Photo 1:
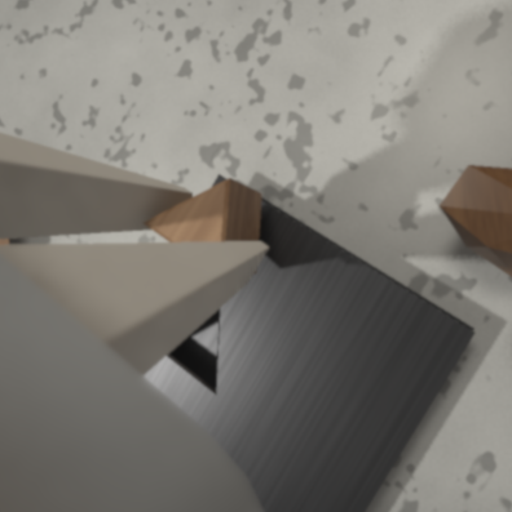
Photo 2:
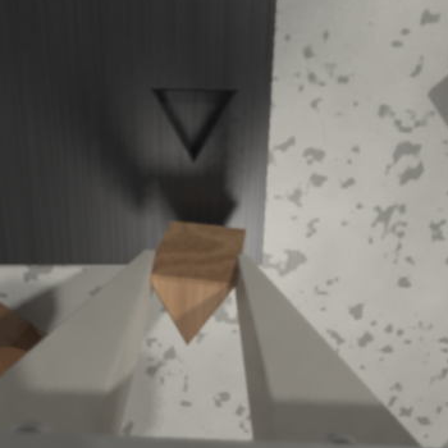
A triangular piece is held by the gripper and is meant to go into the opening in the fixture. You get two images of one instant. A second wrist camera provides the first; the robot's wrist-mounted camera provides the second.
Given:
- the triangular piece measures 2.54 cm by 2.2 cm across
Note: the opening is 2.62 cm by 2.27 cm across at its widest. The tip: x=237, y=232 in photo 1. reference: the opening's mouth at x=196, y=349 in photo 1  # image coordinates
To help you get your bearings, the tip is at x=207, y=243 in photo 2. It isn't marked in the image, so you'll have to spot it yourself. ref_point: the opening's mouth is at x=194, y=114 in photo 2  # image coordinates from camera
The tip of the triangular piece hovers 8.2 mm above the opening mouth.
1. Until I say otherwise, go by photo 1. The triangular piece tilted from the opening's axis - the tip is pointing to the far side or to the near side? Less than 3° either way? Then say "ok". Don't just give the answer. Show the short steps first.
If it were straight, the triangular piece would be seen about 25° from end-on
It's seen about 15° from end-on
Its tail end leans 25 - 15 = 10° to the near side, so its tip points to the far side
Final answer: far side
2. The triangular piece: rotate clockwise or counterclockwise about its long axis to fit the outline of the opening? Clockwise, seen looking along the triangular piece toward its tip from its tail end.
counterclockwise
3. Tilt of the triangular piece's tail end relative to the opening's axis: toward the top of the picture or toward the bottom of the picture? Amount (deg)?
down, 3°
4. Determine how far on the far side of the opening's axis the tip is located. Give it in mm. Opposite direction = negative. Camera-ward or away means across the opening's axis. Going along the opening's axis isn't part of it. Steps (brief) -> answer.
Tip at x=237, y=232, opening at x=196, y=349
Gap along the axis ≈ 8.2 mm
Pushed straight in, it lands at x=247, y=233
Its miss has a component of 58.1 px to the near side
Scale that way ≈ 2.72 px/mm
Offset = 58.1 / 2.72 = 21.4 mm
Final answer: -21.4
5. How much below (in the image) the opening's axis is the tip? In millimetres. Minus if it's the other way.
-36.9
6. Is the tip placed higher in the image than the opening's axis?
yes
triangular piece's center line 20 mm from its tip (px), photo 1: x=218, y=229
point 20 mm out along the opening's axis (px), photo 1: x=163, y=358
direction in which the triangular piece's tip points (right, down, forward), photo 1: [0.13, 0.07, 0.99]
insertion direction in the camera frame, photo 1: [0.28, 0.11, 0.95]
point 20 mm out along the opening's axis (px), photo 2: x=194, y=125
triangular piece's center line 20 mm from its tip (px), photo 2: x=198, y=271
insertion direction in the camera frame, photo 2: [-0.04, -0.33, 0.94]
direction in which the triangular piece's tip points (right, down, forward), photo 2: [0.11, -0.37, 0.92]
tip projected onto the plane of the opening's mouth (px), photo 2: x=206, y=234
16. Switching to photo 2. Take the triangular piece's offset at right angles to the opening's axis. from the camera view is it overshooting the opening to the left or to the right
to the right
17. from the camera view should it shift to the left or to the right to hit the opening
to the left
